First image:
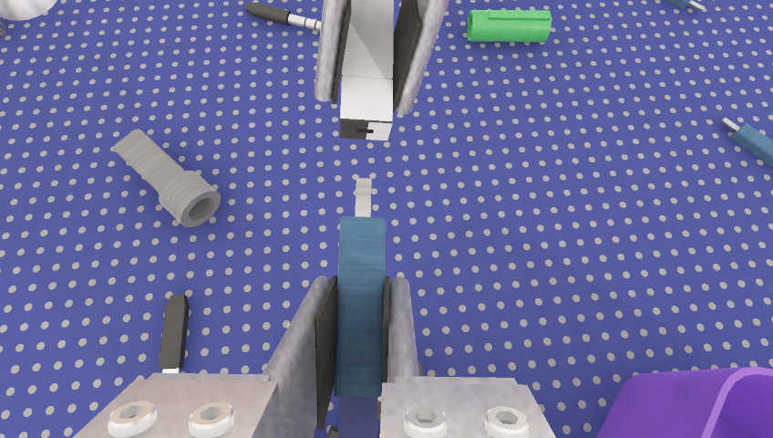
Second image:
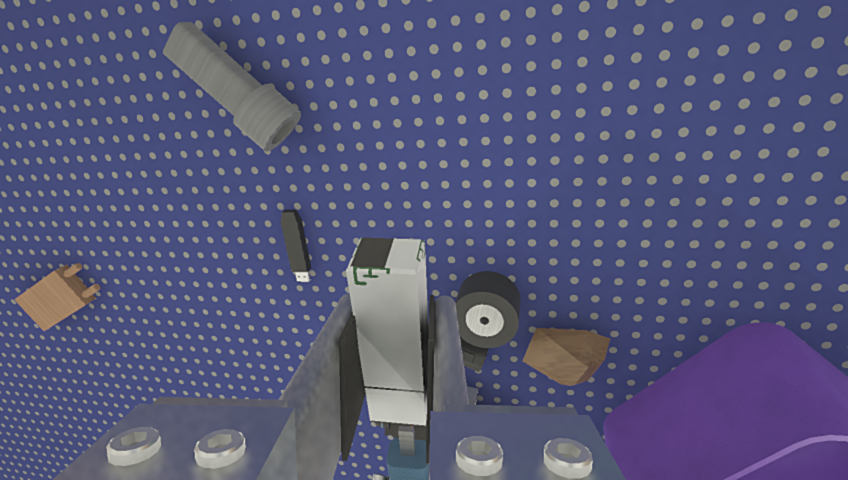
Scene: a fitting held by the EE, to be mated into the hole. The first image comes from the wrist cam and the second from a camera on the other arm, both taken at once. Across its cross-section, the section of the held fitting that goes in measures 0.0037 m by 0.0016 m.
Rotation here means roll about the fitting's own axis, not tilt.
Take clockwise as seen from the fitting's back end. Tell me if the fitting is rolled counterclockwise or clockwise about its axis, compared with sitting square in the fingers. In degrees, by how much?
clockwise, 8°
